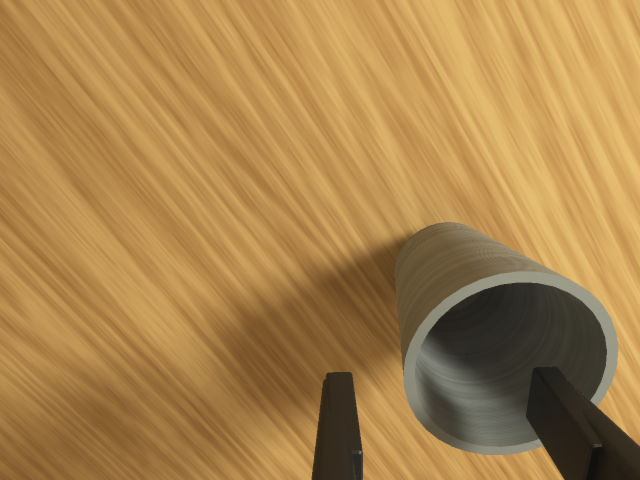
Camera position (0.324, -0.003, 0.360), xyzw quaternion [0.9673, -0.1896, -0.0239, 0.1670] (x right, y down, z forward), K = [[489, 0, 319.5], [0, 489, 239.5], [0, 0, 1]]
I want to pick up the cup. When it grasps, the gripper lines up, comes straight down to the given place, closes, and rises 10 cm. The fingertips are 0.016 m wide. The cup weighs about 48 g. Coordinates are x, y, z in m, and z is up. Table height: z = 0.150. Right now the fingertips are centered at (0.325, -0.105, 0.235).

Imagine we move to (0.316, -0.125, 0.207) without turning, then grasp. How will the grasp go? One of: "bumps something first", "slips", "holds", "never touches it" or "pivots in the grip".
bumps something first

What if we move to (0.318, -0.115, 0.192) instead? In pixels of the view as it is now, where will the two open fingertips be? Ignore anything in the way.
(335, 353) and (471, 350)
